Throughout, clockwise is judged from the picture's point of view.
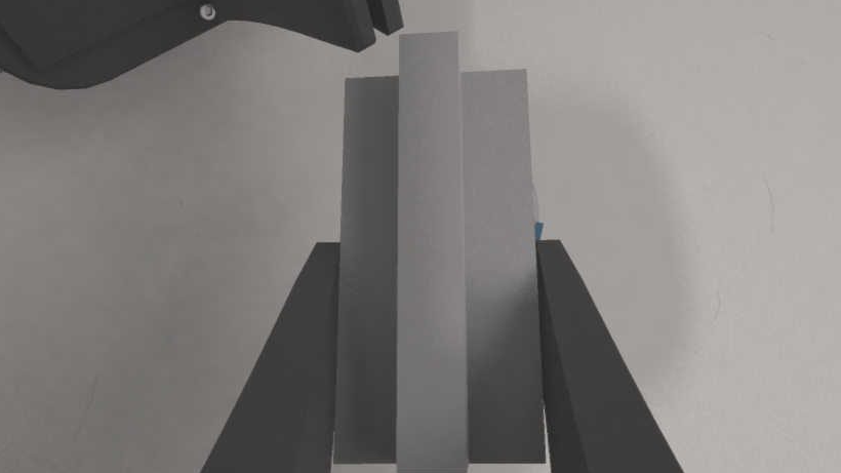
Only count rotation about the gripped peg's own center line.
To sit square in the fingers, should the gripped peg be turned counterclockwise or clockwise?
Clockwise
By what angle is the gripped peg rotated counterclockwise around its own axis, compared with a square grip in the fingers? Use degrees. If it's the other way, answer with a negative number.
4
